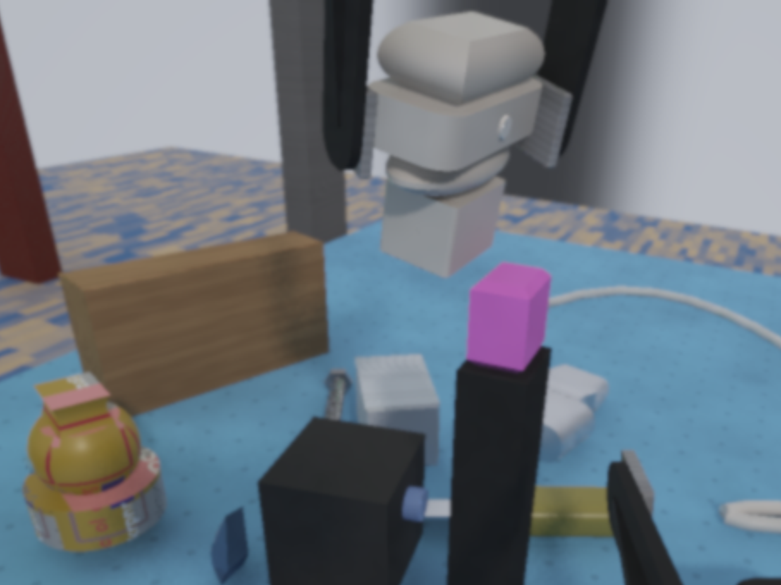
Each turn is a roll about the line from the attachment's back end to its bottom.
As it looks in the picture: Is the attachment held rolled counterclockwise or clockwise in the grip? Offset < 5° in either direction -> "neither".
Counterclockwise

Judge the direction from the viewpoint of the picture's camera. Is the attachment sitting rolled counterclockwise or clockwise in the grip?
Counterclockwise
